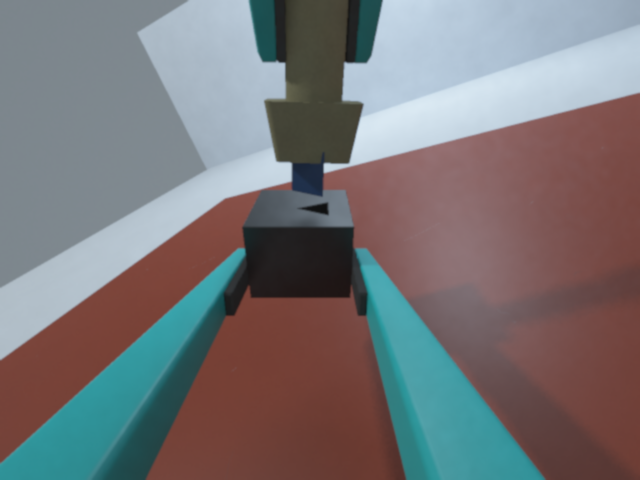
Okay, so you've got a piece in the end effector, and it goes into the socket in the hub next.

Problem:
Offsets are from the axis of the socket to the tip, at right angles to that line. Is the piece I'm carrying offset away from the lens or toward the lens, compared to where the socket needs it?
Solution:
It's offset toward the lens.
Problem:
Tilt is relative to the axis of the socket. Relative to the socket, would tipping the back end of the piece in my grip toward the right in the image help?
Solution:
No
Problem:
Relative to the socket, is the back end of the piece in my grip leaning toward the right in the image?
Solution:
Yes
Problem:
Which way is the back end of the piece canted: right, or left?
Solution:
It's canted right.
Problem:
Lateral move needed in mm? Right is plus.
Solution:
1.6 mm
